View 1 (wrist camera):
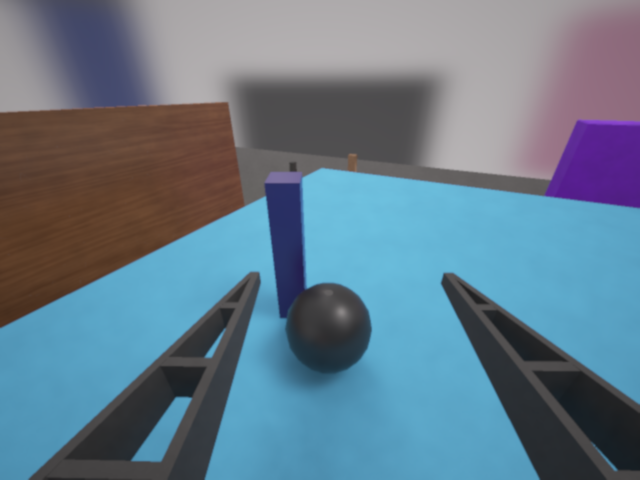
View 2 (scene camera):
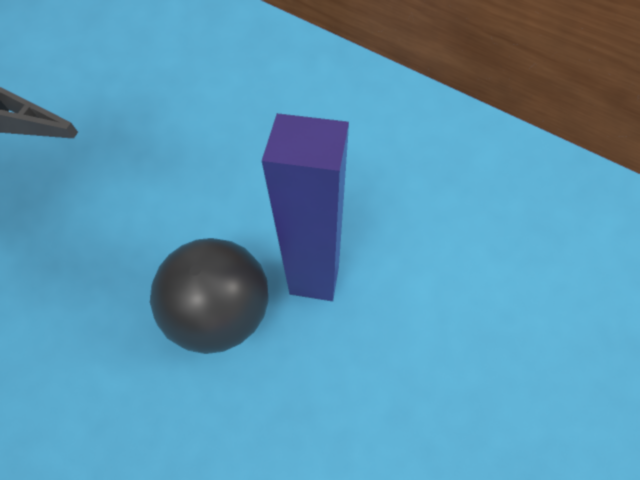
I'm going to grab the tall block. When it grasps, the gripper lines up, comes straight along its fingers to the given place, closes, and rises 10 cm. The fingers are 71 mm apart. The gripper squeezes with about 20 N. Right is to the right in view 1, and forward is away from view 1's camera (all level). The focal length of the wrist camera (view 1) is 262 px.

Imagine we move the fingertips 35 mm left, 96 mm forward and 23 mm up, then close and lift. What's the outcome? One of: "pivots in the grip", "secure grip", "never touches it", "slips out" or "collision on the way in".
never touches it

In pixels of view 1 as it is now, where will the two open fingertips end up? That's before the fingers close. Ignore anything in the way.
(232, 162) and (338, 161)

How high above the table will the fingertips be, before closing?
132 mm
